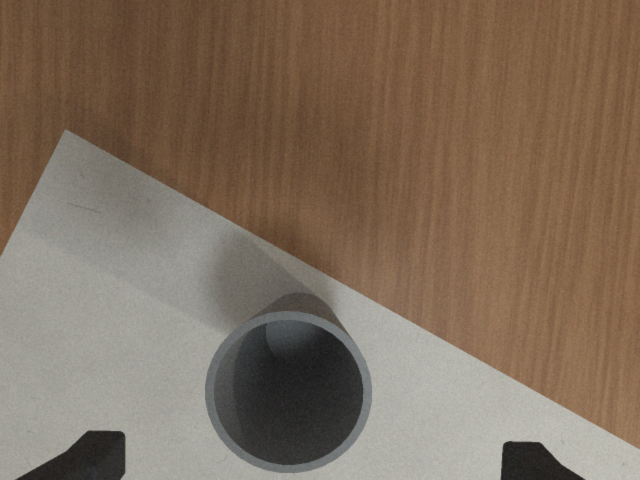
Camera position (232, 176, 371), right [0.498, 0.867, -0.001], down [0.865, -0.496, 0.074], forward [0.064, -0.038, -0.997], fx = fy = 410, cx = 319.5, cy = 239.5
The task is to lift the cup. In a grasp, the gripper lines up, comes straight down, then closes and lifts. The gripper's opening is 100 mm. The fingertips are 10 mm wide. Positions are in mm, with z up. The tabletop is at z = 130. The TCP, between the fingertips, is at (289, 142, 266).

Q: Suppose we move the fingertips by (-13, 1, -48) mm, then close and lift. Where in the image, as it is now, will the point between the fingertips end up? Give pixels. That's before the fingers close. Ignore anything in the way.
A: (301, 351)

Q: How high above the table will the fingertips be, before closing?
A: 88 mm

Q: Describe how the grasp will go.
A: The fingers miss it, and close on air.
